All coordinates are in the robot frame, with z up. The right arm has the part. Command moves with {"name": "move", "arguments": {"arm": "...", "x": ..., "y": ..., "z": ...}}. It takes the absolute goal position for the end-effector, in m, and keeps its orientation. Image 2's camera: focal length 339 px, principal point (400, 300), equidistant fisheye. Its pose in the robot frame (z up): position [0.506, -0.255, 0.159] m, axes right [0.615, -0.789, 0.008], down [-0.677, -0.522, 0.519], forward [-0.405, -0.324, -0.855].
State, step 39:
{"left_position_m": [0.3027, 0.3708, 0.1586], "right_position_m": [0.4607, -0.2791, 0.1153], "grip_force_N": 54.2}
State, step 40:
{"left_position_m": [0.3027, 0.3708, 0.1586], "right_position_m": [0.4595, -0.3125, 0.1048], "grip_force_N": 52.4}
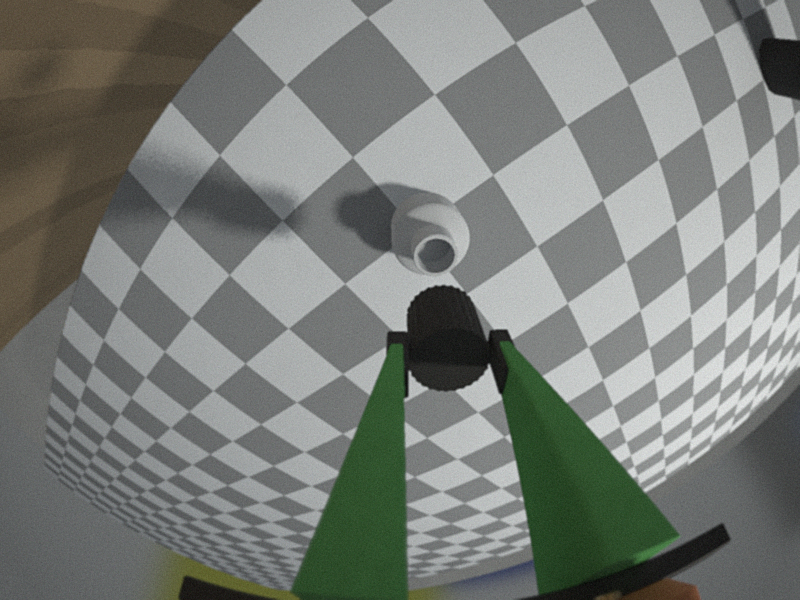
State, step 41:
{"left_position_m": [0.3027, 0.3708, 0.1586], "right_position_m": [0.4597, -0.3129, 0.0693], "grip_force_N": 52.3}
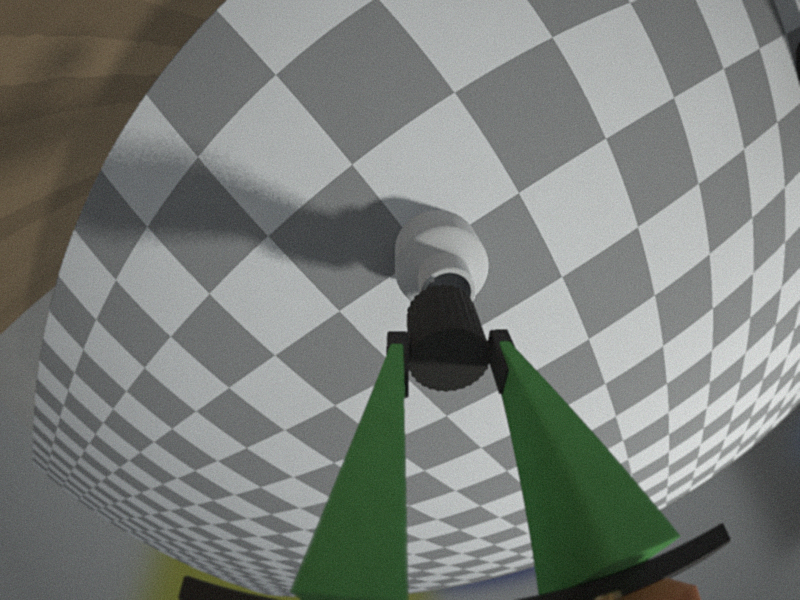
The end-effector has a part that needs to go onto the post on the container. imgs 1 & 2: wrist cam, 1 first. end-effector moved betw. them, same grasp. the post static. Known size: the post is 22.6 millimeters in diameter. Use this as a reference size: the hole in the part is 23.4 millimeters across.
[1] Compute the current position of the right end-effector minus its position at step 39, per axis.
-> [-0.0010, -0.0338, -0.0460]
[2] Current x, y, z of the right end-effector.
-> [0.4597, -0.3129, 0.0693]
